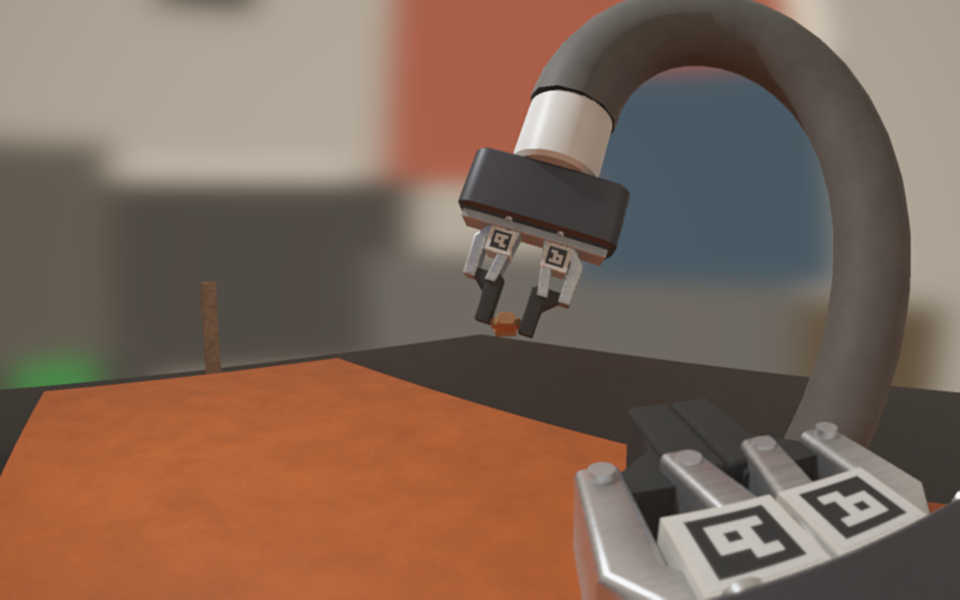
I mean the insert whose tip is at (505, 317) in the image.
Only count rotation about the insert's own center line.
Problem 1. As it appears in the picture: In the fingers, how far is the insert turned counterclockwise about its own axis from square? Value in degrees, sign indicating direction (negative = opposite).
18
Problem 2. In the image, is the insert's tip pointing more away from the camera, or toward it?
toward
